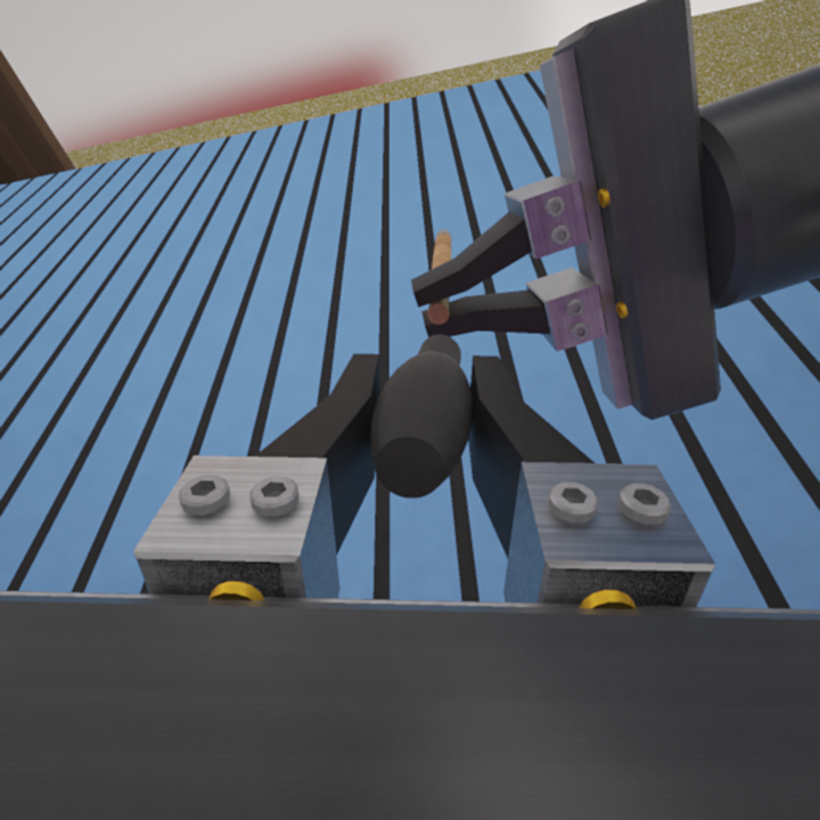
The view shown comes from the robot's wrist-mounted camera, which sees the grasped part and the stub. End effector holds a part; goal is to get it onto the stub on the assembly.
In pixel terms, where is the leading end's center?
(440, 354)
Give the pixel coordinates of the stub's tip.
(438, 314)
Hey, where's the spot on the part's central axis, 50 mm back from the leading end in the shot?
(417, 438)
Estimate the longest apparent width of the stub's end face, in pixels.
21 px
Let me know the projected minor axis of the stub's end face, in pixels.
21 px
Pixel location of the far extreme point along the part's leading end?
(438, 374)
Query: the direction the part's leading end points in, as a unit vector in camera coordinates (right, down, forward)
[0.11, -0.36, 0.93]
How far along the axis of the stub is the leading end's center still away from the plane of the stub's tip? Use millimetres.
30 mm
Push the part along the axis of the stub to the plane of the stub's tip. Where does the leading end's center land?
(442, 317)
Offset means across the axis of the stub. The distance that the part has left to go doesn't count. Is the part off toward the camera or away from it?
away
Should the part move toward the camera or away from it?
toward
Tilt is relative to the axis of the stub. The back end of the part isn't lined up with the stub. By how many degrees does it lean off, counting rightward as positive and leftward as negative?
-4°
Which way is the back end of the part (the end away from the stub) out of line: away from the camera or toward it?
Toward it
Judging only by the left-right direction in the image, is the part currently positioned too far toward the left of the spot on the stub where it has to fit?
No
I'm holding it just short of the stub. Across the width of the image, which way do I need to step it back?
To the left.
